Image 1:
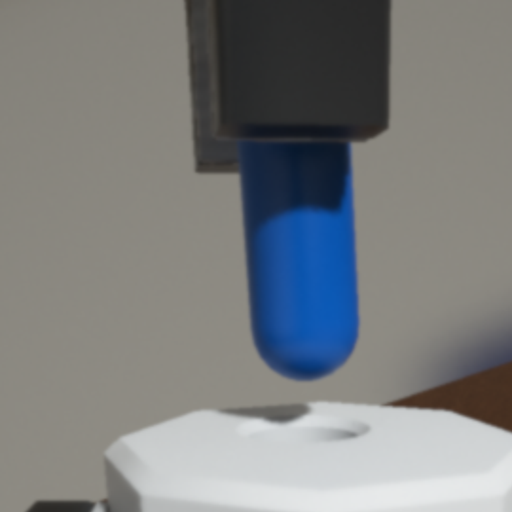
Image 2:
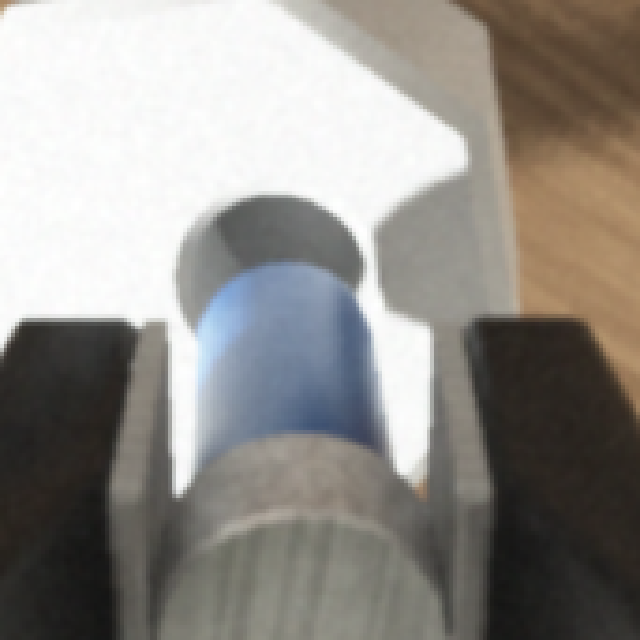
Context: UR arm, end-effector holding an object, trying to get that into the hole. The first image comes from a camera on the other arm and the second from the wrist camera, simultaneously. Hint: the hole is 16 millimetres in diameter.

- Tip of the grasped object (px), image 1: [308, 380]
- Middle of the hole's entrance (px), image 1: [303, 428]
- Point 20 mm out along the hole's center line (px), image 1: [302, 277]
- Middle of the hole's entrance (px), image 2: [277, 284]
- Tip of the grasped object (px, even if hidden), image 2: [284, 322]
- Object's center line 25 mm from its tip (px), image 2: [291, 442]
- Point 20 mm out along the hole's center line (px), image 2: [253, 377]
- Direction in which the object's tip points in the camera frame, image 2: [-0.02, -0.45, 0.89]
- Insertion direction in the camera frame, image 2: [0.09, -0.48, 0.87]
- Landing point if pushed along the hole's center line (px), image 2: [291, 294]
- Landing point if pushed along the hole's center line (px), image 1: [308, 426]

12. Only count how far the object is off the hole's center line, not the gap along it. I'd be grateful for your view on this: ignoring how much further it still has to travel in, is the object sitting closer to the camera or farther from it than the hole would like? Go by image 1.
farther

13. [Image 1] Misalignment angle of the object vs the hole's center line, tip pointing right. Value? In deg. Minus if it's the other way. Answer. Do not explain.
3

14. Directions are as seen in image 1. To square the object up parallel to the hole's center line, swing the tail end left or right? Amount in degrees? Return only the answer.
3° right

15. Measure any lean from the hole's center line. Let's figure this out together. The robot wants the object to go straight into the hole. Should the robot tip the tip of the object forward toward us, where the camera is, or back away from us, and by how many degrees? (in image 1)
Back away from us, 6 degrees.

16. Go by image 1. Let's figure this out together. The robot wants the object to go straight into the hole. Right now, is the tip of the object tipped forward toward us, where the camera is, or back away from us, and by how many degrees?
Forward toward us, 6 degrees.

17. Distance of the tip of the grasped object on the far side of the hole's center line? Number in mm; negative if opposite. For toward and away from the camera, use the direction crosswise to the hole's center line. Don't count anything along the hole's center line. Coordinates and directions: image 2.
0.6

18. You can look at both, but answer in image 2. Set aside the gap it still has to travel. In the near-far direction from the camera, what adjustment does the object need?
Move it nearer the camera.
